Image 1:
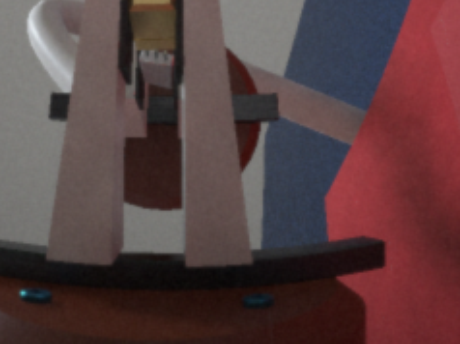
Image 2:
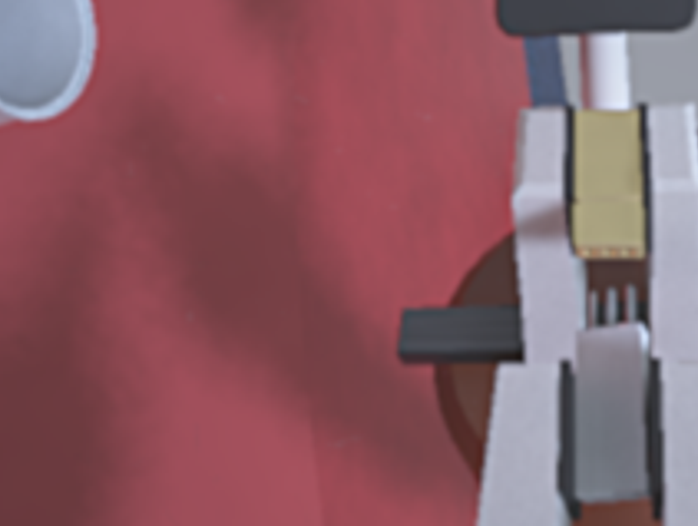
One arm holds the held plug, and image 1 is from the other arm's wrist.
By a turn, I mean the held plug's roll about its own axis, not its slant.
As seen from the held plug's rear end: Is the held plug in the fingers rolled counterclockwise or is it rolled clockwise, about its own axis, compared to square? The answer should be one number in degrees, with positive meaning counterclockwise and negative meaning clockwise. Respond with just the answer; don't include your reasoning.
+14

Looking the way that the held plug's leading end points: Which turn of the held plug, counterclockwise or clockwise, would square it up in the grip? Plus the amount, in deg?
14° clockwise
